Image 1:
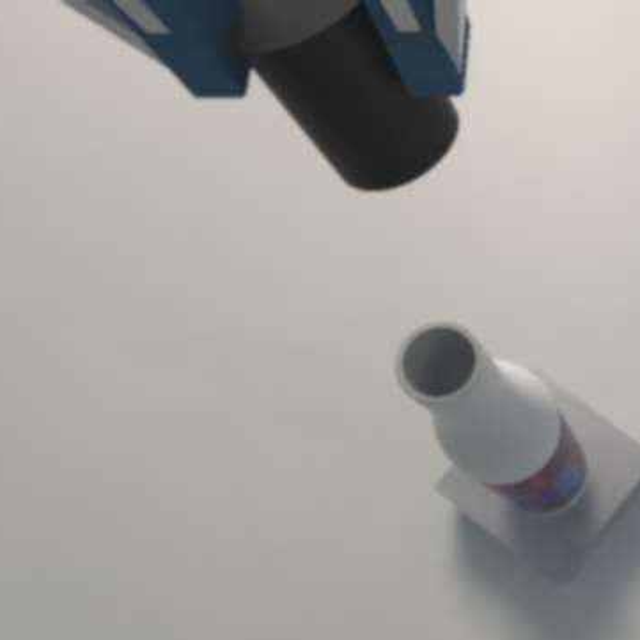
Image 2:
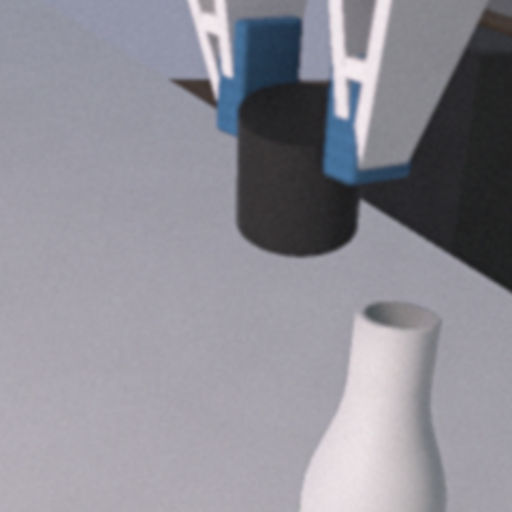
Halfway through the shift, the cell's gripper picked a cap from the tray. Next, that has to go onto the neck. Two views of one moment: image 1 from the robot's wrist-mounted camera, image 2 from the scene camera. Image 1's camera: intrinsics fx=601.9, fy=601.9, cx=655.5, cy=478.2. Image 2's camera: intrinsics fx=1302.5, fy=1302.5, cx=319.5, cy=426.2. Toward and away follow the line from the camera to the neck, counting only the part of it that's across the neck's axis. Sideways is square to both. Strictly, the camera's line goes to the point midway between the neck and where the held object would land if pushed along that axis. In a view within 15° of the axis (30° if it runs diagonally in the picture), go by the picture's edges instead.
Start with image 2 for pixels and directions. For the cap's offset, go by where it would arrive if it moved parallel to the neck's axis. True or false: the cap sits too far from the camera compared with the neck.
False
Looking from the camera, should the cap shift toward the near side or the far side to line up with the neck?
Far side
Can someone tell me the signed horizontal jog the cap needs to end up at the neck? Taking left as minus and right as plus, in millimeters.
+16.9 mm
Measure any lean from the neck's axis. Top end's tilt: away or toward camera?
toward
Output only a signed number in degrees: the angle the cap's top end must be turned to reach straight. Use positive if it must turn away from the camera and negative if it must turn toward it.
17
